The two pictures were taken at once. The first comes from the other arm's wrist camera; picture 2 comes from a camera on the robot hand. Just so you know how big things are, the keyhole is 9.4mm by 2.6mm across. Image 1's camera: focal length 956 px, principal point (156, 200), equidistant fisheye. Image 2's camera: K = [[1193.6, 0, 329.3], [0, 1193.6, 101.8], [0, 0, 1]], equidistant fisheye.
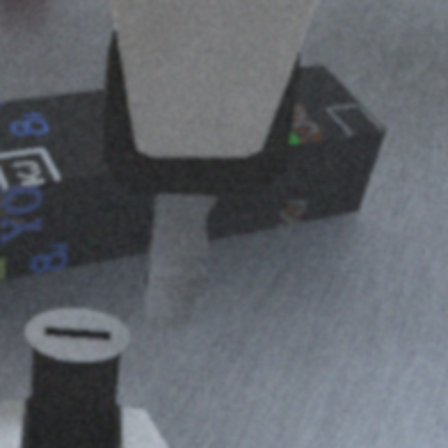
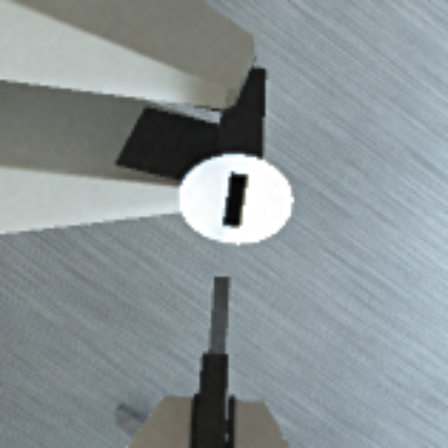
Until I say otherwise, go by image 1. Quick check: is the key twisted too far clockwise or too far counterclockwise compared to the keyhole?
counterclockwise
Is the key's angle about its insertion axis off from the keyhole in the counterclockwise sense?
Yes.
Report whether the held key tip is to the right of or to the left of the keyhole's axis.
right
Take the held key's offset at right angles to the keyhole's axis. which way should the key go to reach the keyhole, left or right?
left
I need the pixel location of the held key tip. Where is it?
(173, 326)
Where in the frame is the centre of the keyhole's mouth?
(77, 333)
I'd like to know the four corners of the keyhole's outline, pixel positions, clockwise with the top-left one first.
(45, 326), (110, 331), (110, 340), (43, 336)
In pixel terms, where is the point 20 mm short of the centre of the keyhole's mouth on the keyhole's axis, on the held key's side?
(87, 203)
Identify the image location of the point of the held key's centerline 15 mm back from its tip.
(185, 229)
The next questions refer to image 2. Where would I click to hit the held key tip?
(222, 285)
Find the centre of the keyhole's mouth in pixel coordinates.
(235, 200)
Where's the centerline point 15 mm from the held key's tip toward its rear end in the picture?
(217, 365)
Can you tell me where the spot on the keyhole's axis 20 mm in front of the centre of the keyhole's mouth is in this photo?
(229, 305)
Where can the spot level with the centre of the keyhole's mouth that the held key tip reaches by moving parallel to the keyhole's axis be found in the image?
(223, 274)
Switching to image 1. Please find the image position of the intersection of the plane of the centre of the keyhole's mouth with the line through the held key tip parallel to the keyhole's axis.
(171, 340)
